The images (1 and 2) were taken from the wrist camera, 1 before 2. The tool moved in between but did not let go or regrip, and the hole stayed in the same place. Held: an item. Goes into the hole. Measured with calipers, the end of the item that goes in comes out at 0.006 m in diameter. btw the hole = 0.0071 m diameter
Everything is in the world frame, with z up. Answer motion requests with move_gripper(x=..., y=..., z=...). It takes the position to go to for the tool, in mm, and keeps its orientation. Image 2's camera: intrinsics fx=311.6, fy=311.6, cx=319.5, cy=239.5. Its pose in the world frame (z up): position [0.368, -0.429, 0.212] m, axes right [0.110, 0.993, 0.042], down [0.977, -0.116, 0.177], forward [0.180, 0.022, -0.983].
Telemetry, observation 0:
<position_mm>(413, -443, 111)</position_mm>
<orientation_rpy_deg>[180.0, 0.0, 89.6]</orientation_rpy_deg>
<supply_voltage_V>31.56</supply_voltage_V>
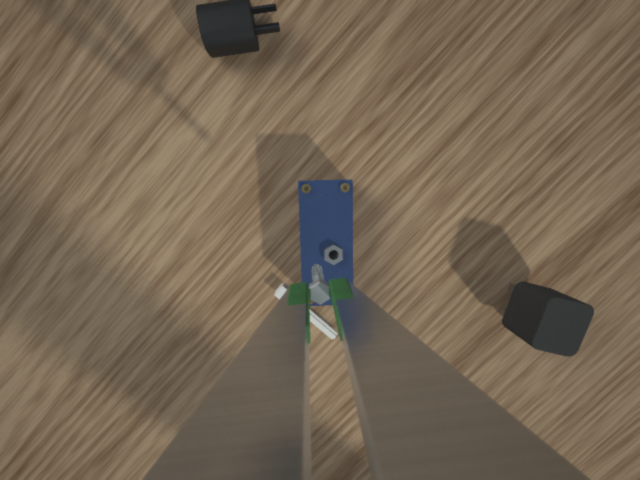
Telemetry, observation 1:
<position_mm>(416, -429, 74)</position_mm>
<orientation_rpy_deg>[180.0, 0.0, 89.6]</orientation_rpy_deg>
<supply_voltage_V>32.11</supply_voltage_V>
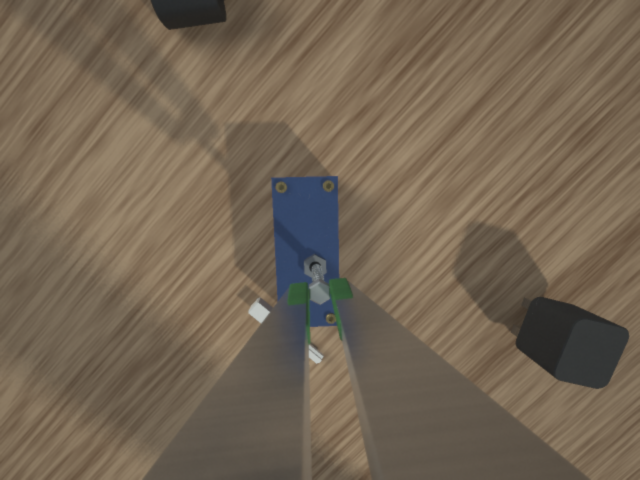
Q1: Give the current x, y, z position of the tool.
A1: (416, -429, 74)
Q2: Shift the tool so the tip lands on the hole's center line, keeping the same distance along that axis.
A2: move_gripper(x=416, y=-430, z=74)
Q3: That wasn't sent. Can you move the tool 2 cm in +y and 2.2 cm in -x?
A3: move_gripper(x=394, y=-409, z=74)
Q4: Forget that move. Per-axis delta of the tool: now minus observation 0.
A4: (3, 14, -37)
